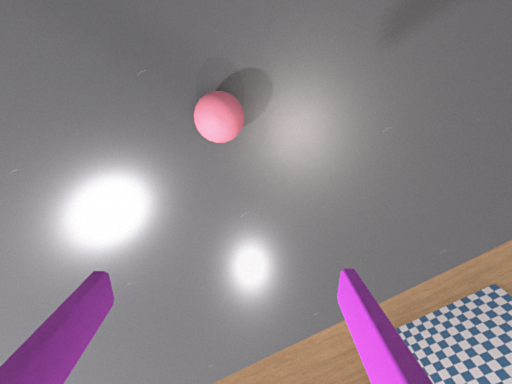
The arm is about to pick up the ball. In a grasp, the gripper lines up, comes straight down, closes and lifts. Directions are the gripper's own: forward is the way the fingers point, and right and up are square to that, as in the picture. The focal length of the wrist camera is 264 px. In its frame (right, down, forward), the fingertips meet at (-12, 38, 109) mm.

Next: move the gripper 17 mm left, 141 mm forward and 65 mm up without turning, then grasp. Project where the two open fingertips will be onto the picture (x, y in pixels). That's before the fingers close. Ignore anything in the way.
(160, 104) and (273, 104)

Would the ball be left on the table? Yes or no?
No

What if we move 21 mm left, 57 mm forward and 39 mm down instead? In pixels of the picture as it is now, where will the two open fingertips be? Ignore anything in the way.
(133, 275) and (274, 274)

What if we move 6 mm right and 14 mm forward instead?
(139, 266) and (342, 264)

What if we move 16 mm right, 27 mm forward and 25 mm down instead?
(175, 290) and (347, 289)

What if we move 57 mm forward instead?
(157, 222) and (309, 221)

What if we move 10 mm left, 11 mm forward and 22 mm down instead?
(111, 309) and (306, 307)

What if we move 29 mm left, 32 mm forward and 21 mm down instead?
(93, 277) and (263, 276)

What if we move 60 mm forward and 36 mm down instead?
(166, 269) and (305, 268)

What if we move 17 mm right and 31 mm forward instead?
(174, 245) and (353, 244)
